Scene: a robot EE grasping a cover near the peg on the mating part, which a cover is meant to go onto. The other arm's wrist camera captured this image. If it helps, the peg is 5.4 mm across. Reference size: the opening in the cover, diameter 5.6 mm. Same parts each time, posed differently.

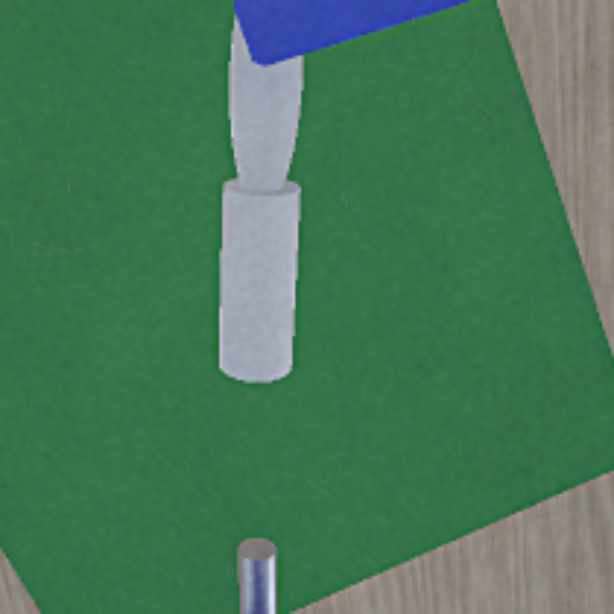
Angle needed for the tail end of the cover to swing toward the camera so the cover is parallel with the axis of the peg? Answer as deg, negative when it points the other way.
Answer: 2

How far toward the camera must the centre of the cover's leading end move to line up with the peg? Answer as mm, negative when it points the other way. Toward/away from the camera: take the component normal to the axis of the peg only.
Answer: -2

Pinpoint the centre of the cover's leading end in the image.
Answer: (254, 367)

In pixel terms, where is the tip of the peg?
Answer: (257, 549)

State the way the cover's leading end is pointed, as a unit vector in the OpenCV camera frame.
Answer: [-0.03, 0.95, 0.31]

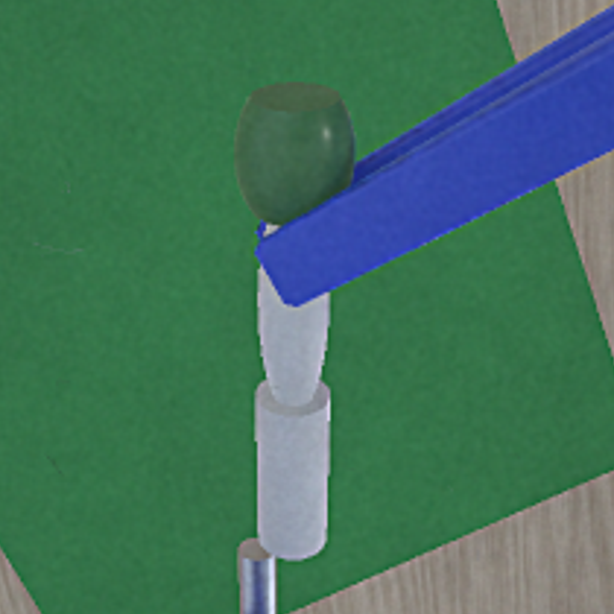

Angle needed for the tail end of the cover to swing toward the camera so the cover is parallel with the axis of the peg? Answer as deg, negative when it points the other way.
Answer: -9

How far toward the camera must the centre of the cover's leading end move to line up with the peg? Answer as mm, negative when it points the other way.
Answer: -1

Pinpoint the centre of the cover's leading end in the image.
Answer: (292, 536)

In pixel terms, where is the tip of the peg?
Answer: (257, 549)

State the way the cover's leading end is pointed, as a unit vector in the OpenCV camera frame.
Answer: [0.03, 0.88, 0.47]

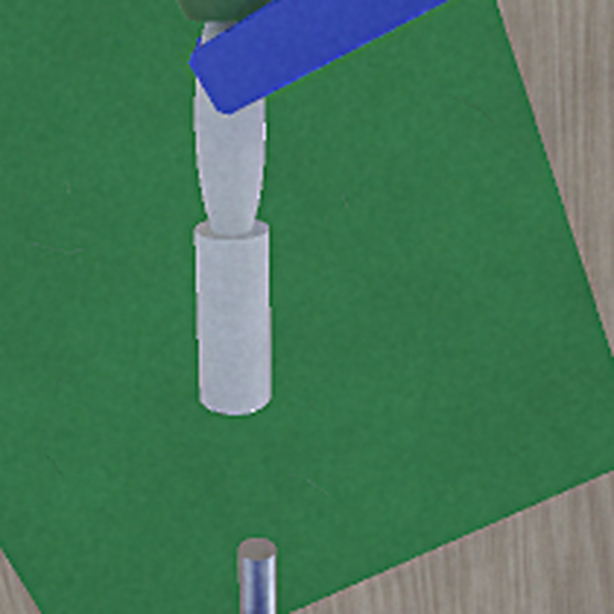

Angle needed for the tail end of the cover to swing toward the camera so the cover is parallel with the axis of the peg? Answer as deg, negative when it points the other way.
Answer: 0

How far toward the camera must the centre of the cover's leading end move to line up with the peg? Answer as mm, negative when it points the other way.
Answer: 1

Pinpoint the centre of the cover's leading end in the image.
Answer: (234, 398)

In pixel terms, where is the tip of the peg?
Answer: (257, 549)

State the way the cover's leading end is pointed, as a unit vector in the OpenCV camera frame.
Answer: [0.02, 0.94, 0.34]
